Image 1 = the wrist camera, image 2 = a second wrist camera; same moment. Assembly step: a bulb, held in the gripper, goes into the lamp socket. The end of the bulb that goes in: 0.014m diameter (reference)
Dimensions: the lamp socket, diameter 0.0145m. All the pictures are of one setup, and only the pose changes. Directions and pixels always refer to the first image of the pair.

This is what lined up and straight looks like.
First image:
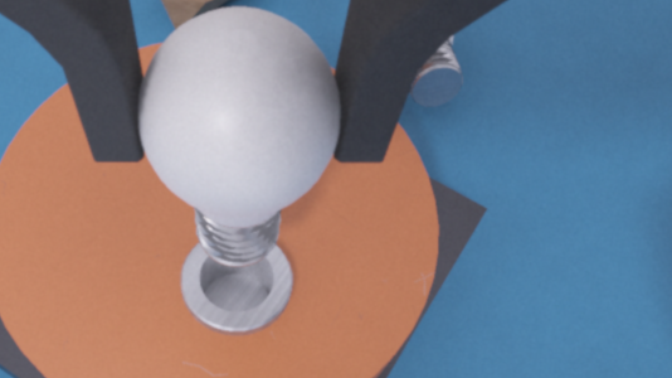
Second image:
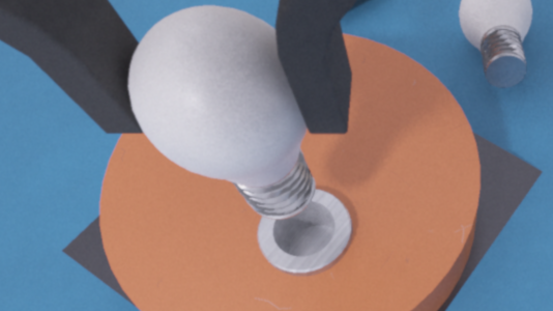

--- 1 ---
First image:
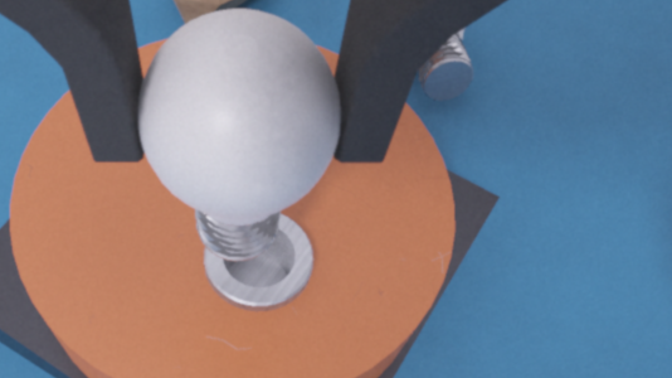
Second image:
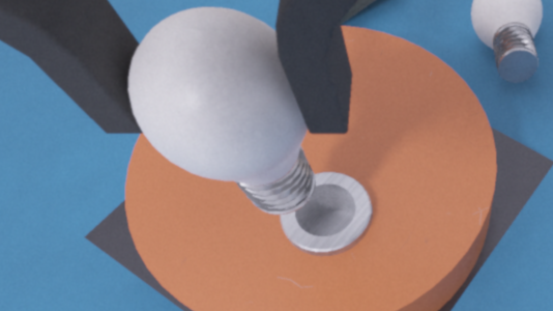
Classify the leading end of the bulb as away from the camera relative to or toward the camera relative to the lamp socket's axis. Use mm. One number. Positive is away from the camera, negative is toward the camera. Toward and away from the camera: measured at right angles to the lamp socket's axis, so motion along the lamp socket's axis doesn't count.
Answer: -4.9

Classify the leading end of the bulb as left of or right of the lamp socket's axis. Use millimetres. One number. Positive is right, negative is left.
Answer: -4.2
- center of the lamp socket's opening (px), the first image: (258, 254)
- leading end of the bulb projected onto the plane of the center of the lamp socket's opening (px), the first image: (236, 275)
